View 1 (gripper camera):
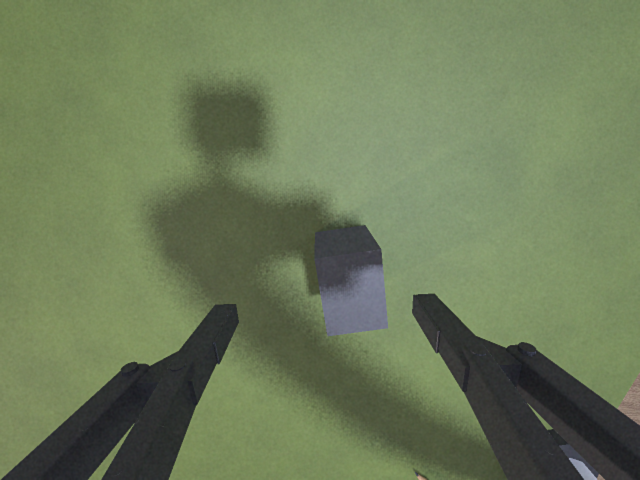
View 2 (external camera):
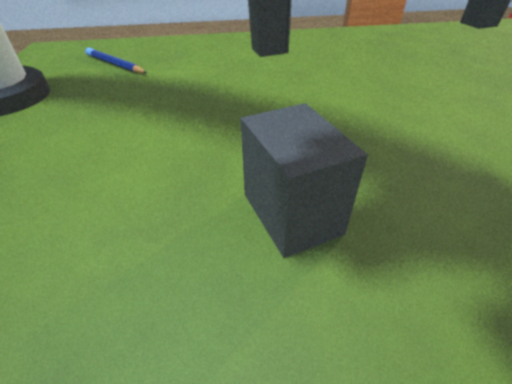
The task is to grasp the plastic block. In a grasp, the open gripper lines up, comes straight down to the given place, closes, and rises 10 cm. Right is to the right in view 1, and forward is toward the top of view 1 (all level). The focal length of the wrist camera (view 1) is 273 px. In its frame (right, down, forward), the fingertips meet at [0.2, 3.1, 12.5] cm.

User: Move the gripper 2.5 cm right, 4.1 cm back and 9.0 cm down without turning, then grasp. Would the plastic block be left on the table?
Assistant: No
